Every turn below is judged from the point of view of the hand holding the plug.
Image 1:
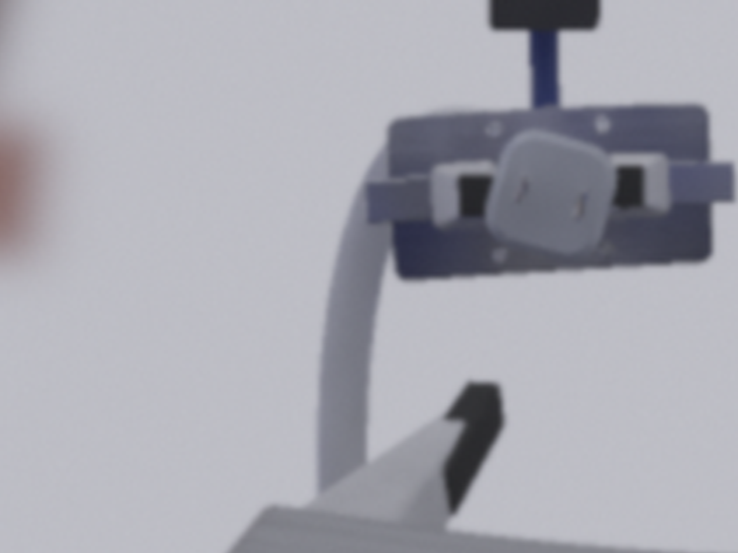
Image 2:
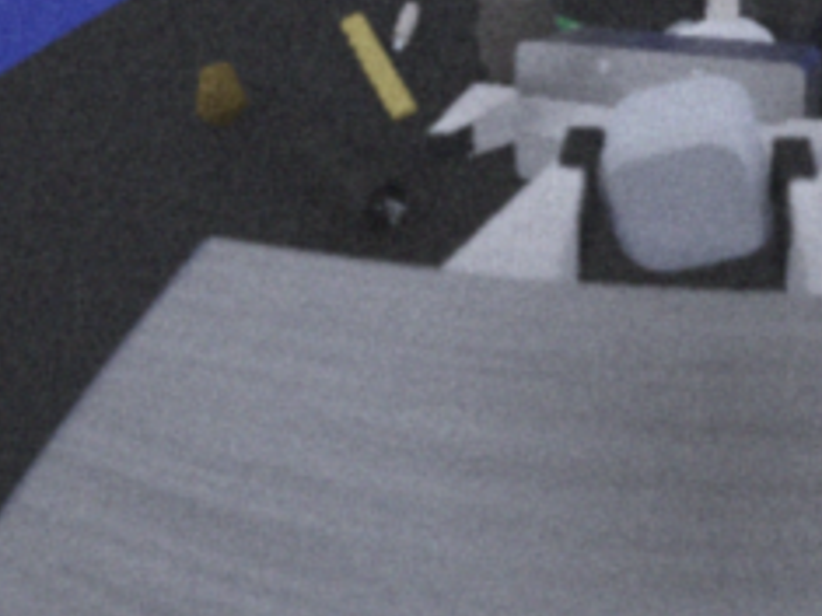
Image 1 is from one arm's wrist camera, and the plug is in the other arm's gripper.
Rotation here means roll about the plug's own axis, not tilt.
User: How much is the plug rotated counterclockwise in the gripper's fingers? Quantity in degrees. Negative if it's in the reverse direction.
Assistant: +18.7
